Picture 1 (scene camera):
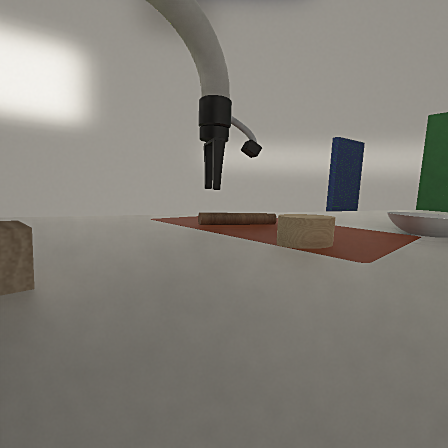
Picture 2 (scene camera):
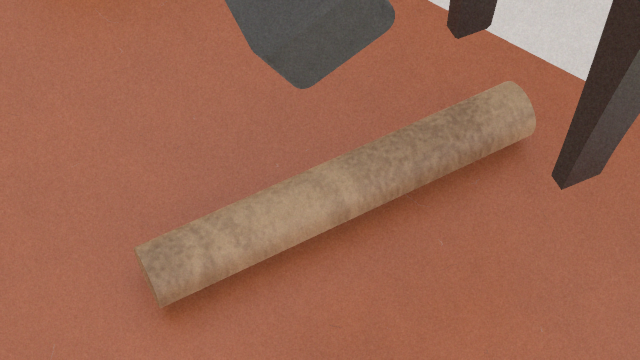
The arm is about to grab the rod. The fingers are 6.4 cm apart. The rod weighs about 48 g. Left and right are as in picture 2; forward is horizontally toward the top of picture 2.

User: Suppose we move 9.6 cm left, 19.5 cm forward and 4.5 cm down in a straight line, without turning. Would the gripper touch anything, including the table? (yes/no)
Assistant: no
